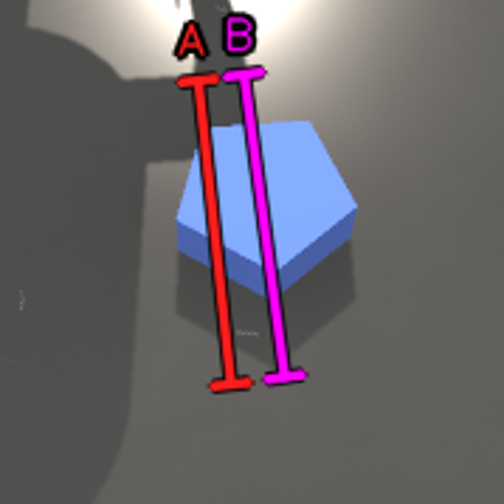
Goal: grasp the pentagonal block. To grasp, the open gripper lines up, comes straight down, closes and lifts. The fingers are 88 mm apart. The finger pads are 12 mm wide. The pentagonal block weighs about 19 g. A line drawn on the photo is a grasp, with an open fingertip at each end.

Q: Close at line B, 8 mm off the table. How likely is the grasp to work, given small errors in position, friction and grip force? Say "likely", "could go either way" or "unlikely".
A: likely
